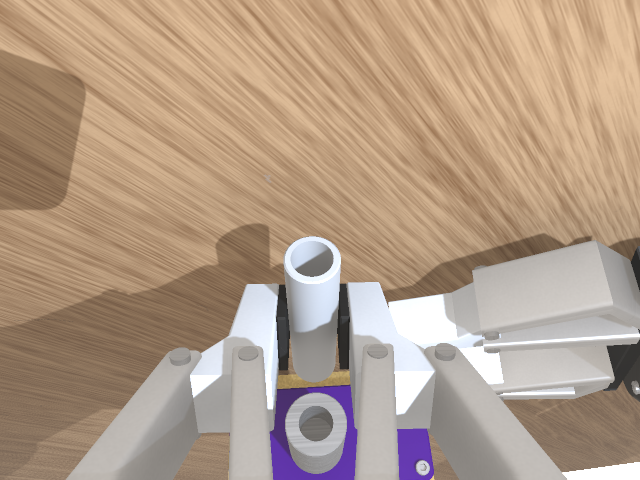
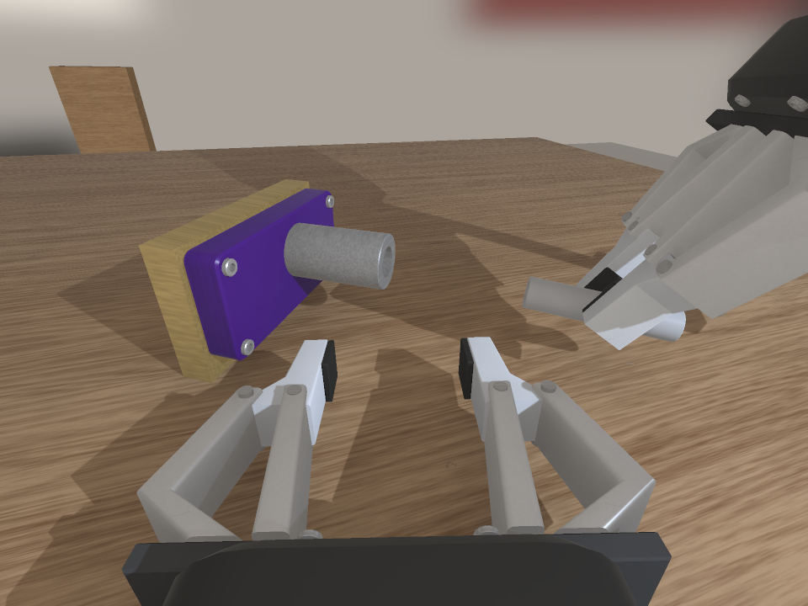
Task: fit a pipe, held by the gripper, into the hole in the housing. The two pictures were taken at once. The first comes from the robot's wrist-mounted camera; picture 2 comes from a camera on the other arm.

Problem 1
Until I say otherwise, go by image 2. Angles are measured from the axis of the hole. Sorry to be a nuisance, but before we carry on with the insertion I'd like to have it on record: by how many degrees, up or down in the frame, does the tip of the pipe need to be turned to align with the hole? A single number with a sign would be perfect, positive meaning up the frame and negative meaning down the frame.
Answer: -5°
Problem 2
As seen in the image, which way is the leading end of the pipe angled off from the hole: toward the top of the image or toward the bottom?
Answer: top
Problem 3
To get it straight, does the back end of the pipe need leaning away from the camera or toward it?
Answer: Toward the camera
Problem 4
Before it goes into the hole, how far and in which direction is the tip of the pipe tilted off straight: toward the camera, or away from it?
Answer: 2° toward the camera
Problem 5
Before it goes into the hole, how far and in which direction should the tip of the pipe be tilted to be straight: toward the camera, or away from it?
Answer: 2° away from the camera
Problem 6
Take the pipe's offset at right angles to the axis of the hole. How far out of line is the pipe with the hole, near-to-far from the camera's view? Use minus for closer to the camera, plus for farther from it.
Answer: +2.3 mm
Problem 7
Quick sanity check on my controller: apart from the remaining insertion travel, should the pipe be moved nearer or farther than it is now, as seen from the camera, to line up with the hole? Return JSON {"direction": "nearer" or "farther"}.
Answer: {"direction": "nearer"}
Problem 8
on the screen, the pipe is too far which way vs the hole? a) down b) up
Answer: a
